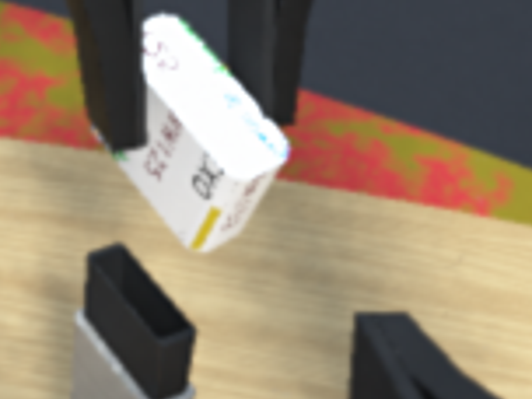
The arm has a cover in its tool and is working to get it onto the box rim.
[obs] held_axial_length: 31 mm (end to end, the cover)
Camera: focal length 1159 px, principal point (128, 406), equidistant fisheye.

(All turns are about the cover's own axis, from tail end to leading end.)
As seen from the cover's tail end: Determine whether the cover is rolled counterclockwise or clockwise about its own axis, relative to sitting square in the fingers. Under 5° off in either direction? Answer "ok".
Counterclockwise

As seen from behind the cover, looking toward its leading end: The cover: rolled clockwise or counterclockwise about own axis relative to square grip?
Counterclockwise
